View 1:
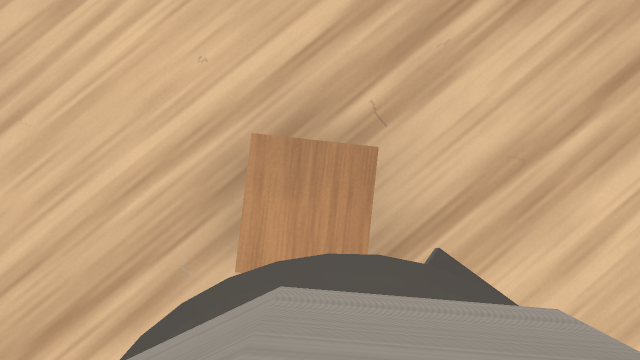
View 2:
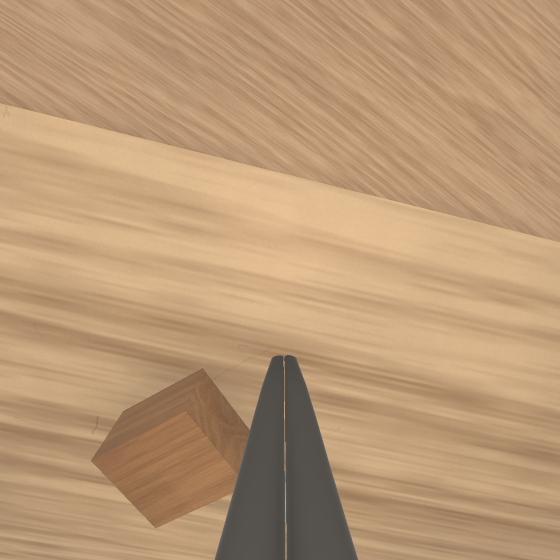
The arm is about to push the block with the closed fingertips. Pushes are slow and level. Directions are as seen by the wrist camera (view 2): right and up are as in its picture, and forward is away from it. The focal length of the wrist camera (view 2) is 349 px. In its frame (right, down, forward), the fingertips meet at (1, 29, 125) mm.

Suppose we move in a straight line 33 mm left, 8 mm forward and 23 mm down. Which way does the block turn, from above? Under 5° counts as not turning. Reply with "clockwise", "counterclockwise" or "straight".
counterclockwise

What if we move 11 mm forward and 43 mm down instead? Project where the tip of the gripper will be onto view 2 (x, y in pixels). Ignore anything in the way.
(283, 465)

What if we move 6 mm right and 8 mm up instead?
(300, 338)
